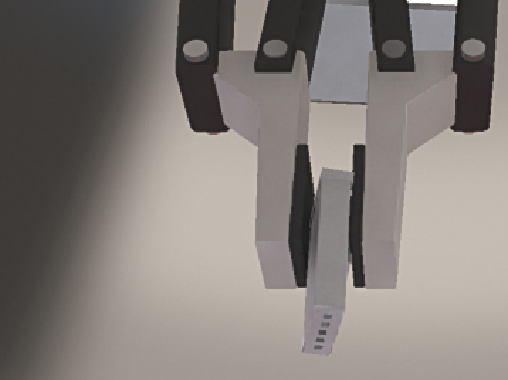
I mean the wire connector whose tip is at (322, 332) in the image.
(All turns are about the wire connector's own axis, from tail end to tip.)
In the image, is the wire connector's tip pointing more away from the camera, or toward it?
toward
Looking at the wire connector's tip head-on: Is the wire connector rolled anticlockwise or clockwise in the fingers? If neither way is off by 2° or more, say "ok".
clockwise
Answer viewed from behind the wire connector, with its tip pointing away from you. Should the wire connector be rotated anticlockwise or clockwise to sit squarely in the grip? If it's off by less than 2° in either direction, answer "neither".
clockwise
